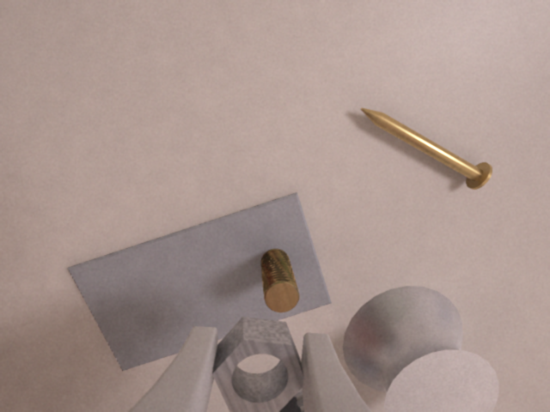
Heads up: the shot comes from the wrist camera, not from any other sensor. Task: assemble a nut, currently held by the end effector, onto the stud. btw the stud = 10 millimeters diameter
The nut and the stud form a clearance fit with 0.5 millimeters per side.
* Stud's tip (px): (282, 297)
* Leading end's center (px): (257, 351)
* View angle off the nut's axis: 36 degrees
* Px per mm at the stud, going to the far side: 3.2
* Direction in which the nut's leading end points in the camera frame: [-0.10, -0.24, 0.96]
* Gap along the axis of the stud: 22.7 mm
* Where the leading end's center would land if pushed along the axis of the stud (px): (254, 297)
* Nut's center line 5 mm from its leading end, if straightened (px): (258, 367)
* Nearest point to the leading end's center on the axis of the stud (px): (292, 351)

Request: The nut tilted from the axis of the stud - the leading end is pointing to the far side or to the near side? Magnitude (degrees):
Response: 2 degrees to the far side

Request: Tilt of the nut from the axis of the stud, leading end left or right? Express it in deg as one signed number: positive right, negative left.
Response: -1

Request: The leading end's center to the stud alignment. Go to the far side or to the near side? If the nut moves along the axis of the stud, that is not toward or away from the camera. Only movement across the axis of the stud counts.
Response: Far side

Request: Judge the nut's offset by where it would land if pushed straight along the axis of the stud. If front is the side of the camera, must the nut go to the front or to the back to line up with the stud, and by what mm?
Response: To the back, 1.2 mm.
